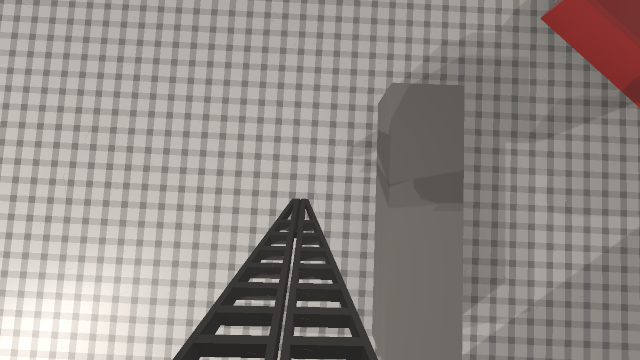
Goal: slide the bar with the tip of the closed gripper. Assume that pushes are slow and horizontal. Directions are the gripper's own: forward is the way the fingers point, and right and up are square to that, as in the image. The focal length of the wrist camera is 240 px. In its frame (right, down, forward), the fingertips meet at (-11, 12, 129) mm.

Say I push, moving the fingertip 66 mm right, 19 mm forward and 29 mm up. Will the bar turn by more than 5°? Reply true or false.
true

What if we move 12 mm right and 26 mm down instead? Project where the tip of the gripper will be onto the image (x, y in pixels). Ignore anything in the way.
(322, 237)
